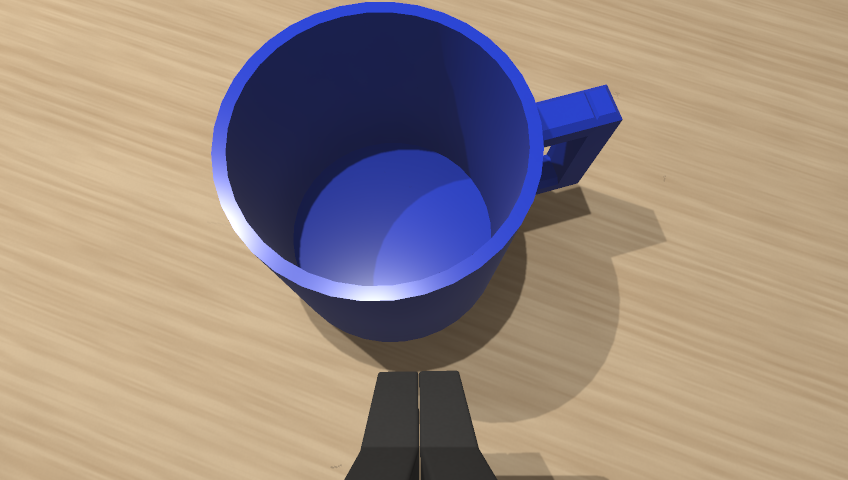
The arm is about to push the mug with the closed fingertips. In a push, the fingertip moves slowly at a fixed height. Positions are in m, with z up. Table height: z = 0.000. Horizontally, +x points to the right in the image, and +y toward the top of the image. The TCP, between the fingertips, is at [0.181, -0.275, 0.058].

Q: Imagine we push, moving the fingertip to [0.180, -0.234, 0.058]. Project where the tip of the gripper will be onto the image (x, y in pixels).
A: [415, 243]

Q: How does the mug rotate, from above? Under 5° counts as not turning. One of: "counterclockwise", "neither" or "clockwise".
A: neither

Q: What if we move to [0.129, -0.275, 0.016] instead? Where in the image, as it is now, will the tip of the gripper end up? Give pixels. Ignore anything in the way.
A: [258, 400]

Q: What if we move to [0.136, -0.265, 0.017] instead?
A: [283, 367]

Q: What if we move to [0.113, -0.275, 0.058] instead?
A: [146, 397]

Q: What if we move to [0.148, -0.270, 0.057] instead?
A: [291, 376]
